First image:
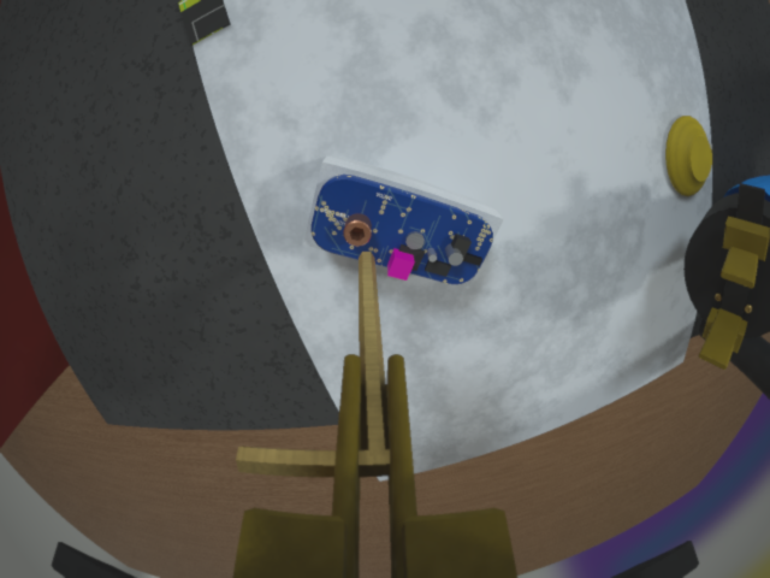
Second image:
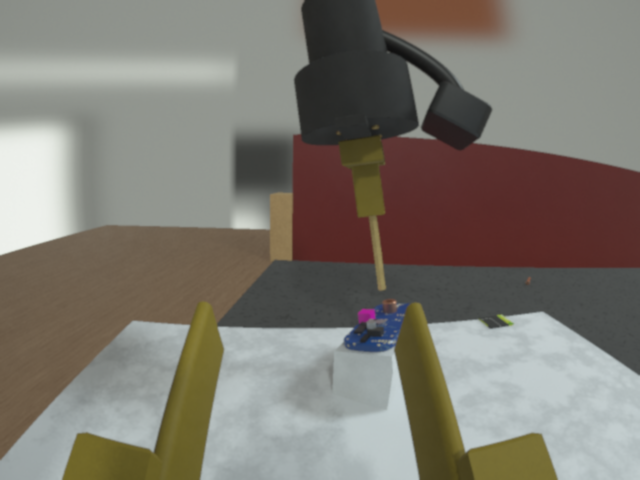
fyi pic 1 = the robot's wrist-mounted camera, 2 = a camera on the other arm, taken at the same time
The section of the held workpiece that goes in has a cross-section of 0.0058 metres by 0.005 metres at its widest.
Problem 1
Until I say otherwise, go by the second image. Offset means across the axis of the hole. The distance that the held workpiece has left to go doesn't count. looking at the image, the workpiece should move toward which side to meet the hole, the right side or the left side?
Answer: the right side
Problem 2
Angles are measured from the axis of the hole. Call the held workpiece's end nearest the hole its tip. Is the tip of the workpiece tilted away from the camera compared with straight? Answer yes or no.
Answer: yes
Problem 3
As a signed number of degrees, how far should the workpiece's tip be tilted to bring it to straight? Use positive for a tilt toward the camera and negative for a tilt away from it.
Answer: +2.7°
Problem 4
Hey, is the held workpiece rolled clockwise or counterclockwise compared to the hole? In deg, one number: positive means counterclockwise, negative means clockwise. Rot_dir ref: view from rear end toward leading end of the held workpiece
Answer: 16.3
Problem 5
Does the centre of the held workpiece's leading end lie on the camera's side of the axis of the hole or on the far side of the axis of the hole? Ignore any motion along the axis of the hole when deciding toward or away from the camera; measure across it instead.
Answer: Camera's side
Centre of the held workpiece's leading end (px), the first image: [366, 257]
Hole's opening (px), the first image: [357, 234]
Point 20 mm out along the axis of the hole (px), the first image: [353, 260]
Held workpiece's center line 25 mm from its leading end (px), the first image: [368, 300]
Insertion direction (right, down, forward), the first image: [-0.02, -0.57, 0.82]
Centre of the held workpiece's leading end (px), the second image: [382, 289]
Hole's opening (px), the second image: [389, 301]
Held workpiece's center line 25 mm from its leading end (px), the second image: [377, 255]
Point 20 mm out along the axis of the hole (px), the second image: [386, 274]
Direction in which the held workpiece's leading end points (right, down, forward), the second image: [0.16, 0.98, 0.15]
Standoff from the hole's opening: 10.5 mm
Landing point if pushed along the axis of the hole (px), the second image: [383, 303]
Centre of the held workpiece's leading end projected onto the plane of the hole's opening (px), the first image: [367, 244]
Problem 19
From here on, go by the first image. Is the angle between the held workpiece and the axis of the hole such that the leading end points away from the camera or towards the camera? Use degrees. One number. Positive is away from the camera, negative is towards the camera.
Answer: -0.4
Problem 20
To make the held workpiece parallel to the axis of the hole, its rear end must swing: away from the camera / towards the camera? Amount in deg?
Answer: 0.4 degrees towards
